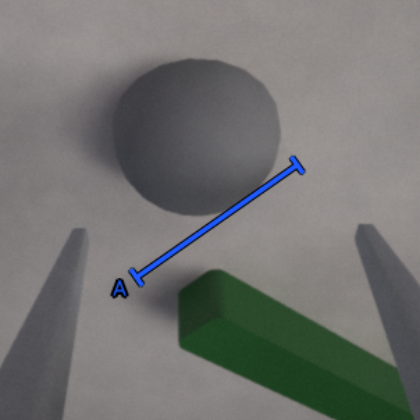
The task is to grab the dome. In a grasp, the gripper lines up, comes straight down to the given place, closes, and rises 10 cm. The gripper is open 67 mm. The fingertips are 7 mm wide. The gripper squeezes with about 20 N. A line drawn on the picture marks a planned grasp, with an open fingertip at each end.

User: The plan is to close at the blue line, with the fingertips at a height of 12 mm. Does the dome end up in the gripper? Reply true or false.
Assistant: false
